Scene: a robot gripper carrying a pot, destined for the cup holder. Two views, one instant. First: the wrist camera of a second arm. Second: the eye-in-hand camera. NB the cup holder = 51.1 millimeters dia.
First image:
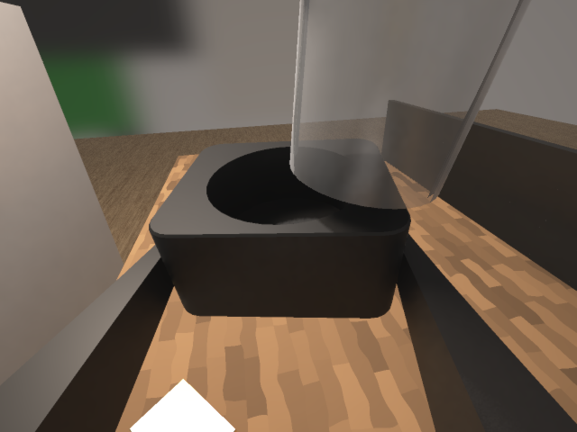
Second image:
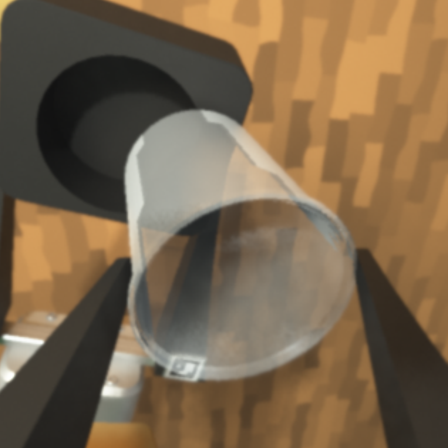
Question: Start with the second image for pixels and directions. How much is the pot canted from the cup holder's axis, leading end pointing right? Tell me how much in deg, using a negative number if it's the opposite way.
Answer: -9

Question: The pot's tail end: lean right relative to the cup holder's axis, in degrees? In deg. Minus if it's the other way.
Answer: 9

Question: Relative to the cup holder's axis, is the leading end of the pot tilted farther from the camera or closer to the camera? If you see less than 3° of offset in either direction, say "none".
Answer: none

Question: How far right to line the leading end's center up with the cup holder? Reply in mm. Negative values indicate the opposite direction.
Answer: -23.4

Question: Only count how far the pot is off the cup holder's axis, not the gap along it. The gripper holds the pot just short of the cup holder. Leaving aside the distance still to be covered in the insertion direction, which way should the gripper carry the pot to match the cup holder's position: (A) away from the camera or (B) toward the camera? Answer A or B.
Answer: B

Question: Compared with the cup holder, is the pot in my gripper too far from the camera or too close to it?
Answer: It's too far from the camera.

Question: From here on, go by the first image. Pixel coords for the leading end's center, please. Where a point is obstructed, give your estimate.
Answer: (362, 170)

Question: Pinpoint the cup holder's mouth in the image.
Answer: (284, 177)

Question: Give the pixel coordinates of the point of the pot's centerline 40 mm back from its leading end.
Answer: (402, 9)

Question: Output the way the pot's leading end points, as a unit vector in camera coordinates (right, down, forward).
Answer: [-0.09, 0.83, 0.54]

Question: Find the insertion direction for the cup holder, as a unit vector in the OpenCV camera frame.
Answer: [0.07, 0.81, 0.59]

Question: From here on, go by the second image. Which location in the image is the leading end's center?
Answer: (195, 178)

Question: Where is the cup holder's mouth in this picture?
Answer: (122, 142)

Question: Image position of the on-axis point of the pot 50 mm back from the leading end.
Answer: (235, 269)

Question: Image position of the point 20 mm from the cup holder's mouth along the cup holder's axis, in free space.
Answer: (115, 170)

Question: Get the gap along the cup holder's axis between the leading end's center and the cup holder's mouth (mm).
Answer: 3.8 mm

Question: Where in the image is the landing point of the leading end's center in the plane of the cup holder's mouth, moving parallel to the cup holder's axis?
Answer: (194, 173)

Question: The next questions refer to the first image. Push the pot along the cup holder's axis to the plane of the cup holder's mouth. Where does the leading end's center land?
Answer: (361, 181)
